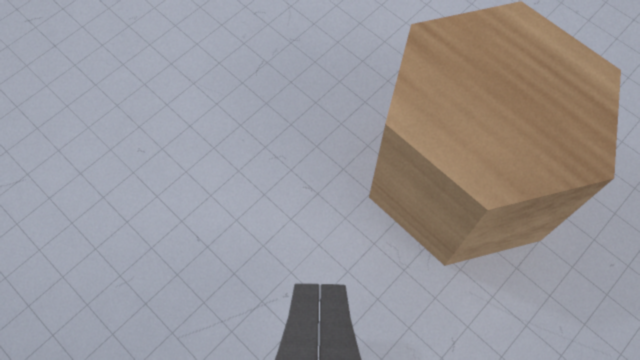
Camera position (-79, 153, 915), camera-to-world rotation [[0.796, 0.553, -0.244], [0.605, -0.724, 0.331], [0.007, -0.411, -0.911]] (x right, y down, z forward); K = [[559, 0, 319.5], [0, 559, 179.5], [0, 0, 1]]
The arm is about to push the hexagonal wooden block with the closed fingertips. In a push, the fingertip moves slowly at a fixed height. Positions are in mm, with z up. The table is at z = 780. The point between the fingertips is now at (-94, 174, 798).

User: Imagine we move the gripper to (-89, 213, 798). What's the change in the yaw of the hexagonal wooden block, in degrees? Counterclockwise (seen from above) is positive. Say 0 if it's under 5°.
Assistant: 0
